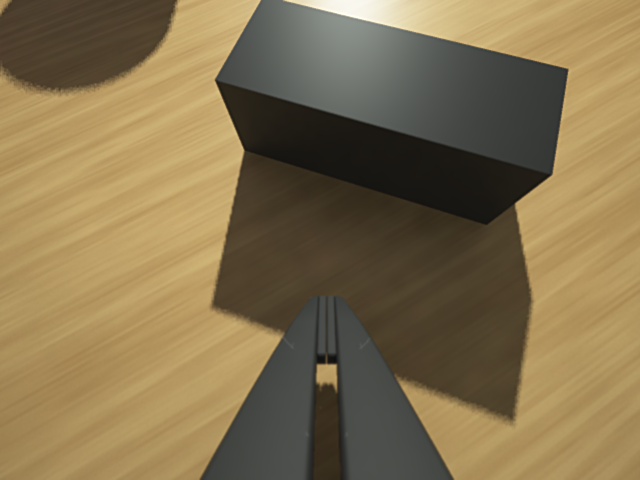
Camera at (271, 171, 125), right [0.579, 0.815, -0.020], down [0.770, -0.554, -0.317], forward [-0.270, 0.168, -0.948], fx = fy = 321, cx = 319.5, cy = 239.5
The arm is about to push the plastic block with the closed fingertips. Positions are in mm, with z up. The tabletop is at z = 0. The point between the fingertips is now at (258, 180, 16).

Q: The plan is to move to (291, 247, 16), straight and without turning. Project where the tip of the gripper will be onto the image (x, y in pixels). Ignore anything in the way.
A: (538, 264)

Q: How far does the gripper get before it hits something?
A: All the way

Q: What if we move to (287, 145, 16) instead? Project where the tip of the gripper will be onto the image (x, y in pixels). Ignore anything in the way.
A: (286, 449)

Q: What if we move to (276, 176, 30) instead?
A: (352, 355)
